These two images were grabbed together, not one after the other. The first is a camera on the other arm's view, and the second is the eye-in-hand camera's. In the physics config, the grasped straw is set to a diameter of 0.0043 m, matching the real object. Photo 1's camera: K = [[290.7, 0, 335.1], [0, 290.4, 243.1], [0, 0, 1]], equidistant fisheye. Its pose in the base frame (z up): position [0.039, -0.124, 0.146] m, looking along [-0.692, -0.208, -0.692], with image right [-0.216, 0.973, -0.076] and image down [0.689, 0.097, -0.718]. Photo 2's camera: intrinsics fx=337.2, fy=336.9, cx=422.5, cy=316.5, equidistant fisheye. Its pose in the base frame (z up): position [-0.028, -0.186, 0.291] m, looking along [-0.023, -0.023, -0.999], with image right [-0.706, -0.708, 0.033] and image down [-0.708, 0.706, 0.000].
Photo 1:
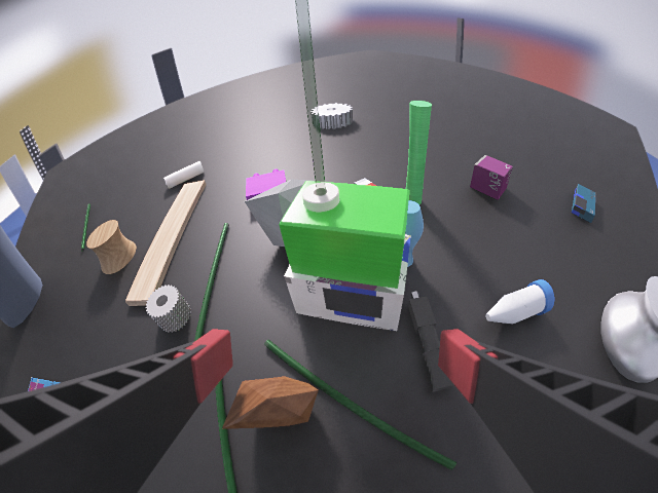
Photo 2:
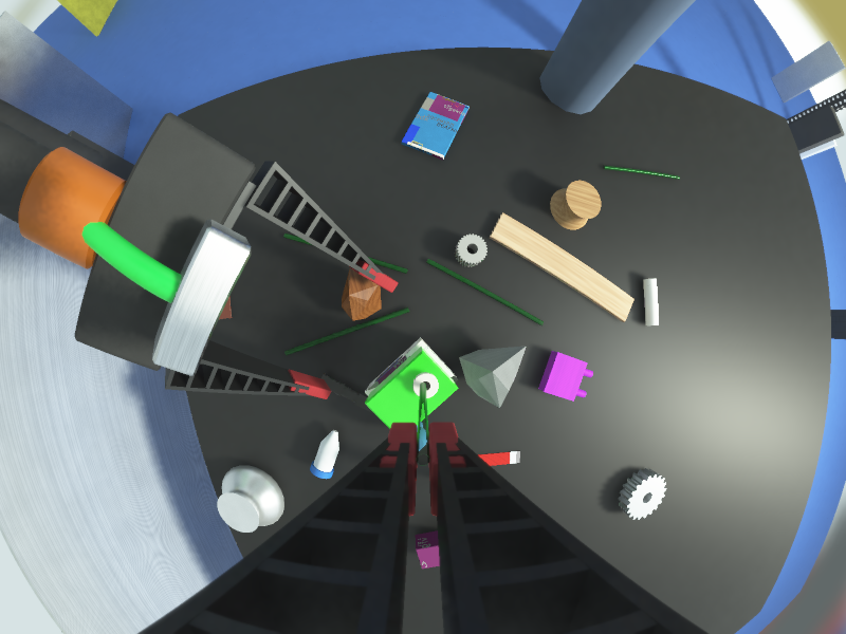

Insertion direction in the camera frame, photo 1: [0.08, 0.72, 0.69]
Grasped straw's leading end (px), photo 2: (423, 385)
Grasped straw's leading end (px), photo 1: (321, 193)
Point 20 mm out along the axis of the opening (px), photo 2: (427, 392)
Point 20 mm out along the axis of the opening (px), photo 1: (315, 152)
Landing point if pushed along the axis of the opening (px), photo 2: (422, 385)
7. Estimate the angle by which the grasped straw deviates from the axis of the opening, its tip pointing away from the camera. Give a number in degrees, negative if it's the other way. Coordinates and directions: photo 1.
2
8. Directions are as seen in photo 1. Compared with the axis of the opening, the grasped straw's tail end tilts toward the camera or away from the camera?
Toward
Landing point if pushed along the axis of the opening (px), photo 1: (321, 193)
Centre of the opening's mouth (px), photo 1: (320, 191)
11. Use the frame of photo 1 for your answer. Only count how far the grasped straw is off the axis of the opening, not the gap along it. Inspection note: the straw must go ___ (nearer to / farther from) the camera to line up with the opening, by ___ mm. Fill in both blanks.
Farther from, 2 mm
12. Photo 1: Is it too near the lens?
Yes
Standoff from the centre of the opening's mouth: 0 mm
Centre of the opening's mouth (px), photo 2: (425, 386)
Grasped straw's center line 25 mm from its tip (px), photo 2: (423, 394)
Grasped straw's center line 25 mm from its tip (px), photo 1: (316, 143)
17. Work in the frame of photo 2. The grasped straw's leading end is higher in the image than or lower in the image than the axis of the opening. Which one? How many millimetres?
0 mm
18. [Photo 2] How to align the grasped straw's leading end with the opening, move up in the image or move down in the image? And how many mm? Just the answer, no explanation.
0 mm
